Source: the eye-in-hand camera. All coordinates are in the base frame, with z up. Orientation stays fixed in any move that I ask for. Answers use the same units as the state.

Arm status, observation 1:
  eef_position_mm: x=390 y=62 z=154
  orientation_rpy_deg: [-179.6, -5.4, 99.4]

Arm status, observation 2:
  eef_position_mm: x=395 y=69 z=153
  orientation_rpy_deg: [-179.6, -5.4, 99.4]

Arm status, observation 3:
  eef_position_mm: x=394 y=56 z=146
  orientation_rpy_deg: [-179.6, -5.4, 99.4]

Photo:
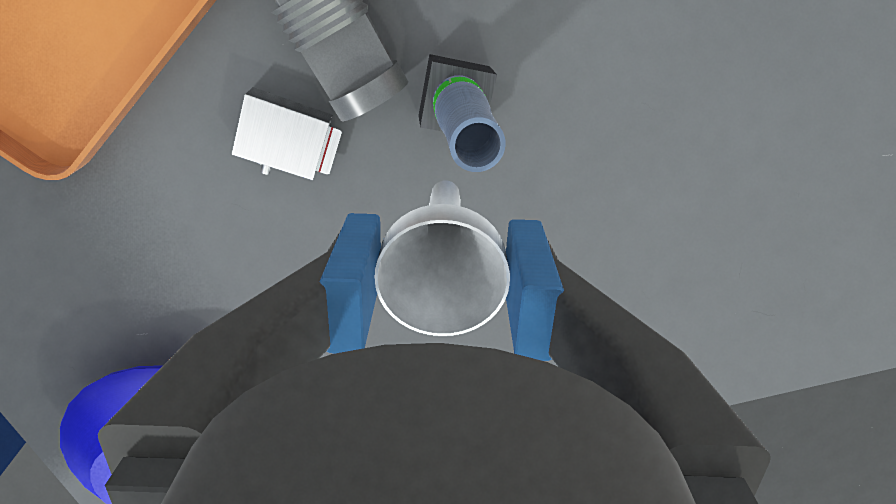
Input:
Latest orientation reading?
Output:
[-179.6, -5.4, 99.4]

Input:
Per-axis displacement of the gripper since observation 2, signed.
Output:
x=-1 y=-13 z=-7
